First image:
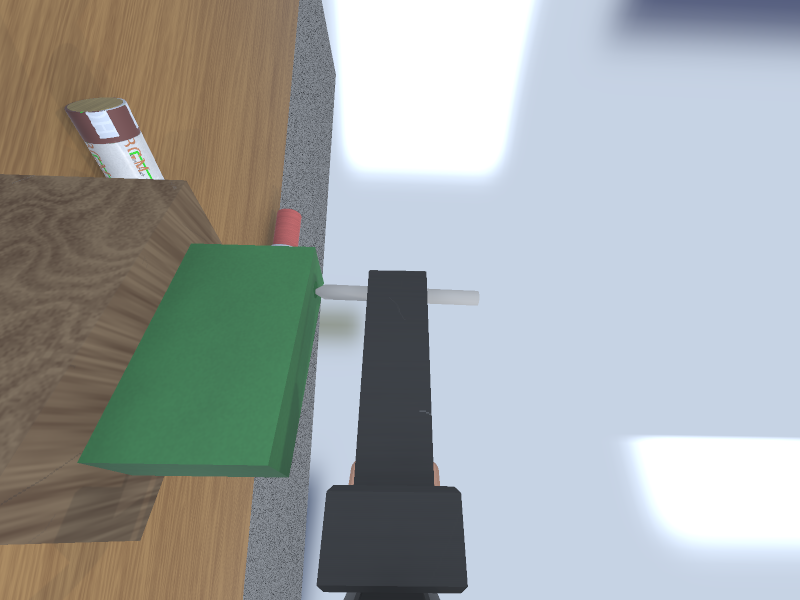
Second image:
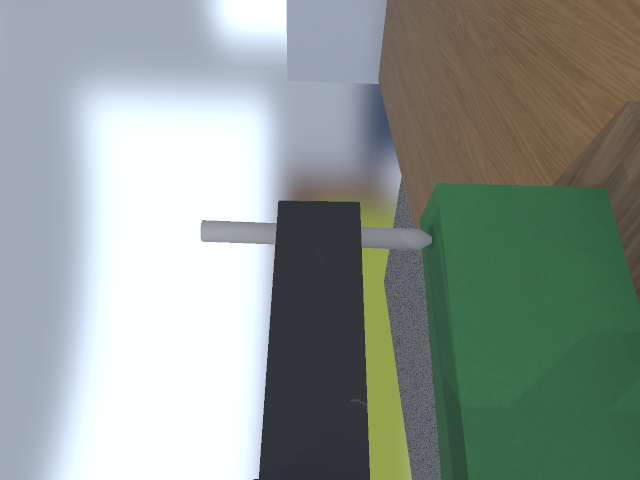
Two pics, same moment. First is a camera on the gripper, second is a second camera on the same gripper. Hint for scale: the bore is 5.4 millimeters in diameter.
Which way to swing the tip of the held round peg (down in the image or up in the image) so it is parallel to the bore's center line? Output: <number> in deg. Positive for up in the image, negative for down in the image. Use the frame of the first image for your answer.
-1

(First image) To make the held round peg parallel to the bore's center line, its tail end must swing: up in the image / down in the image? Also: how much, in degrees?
Up, 1°

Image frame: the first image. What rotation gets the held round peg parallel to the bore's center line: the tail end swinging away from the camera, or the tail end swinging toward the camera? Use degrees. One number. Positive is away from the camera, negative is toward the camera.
-1

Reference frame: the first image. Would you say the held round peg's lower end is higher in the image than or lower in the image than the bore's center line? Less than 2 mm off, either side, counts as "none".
none

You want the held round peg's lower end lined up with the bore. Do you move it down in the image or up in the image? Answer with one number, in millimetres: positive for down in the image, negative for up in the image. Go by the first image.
-0.5
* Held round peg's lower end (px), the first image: (316, 291)
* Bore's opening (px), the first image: (315, 289)
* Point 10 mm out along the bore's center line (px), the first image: (348, 290)
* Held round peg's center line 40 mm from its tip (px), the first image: (446, 296)
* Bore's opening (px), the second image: (431, 237)
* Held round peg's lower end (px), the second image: (431, 239)
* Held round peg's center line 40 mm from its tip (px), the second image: (247, 232)
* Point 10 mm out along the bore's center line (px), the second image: (386, 236)
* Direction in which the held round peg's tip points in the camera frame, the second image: [1.00, 0.04, 0.05]
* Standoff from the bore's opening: 0.2 mm
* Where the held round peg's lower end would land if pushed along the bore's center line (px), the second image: (431, 239)
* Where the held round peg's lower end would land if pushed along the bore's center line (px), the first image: (315, 291)

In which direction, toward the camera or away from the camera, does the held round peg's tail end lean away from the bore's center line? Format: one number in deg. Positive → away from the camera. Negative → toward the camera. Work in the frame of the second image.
-1
